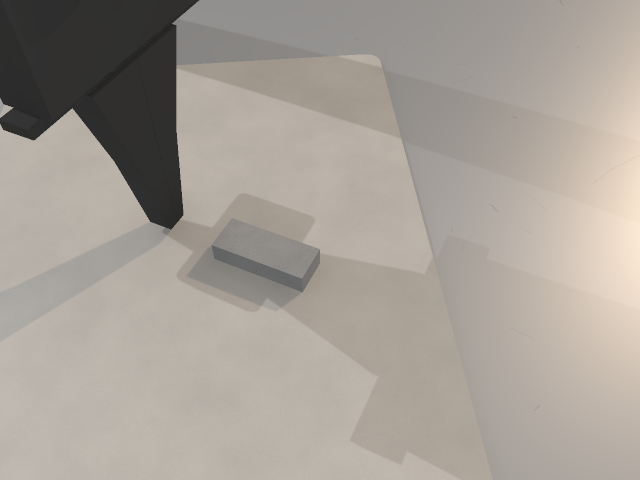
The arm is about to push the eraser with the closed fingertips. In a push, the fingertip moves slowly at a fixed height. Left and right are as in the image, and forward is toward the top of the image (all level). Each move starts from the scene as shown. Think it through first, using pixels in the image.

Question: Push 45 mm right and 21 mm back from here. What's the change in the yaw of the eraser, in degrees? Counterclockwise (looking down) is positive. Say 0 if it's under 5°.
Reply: Center of mass: (266, 254)
Path: (167, 220) to (239, 246)
The line of the push goes through the center of mass.
That leaves almost no lever to turn it.
Answer: 0

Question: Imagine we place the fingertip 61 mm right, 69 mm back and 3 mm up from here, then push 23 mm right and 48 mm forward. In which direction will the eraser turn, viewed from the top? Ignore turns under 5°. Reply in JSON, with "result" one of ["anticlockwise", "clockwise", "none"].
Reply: Center of mass: (266, 254)
Path: (262, 314) to (307, 243)
Looking along the push, its line passes 18 mm right of the center of mass.
Pushing on the right turns it counterclockwise.
Answer: {"result": "anticlockwise"}

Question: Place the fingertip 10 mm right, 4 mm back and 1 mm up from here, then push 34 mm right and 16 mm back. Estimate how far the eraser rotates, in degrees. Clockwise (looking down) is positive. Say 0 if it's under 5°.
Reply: Center of mass: (266, 254)
Path: (183, 223) to (239, 244)
Looking along the push, its line passes 1 mm left of the center of mass.
That leaves almost no lever to turn it.
Answer: 0

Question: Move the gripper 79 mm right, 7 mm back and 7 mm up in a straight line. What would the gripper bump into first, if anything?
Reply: Path of the gripper's tip: (167, 220) to (299, 219)
Height above the table: 4 mm to 11 mm
After 34 mm, a finger hits the eraser at (232, 218).
Answer: The eraser

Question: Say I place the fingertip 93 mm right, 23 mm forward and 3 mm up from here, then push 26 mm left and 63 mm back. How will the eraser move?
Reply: Center of mass: (266, 254)
Path: (324, 189) to (278, 270)
Looking along the push, its line passes 11 mm left of the center of mass.
Pushing on the left turns it clockwise.
Answer: It slides, and turns clockwise by about 40° (seen from above).
